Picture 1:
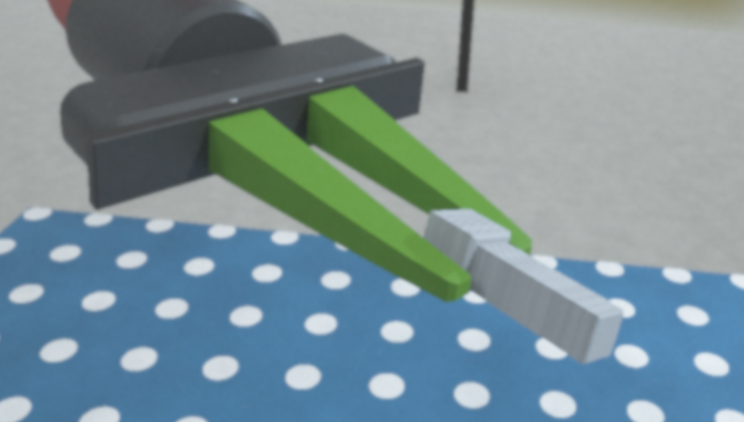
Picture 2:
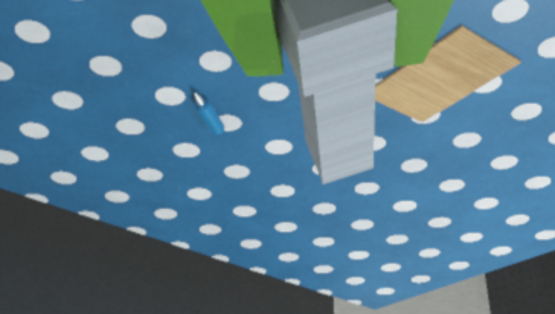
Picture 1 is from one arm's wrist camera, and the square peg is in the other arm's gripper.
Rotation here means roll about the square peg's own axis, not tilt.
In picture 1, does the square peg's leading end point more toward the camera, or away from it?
toward

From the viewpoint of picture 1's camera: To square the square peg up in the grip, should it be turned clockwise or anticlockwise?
anticlockwise
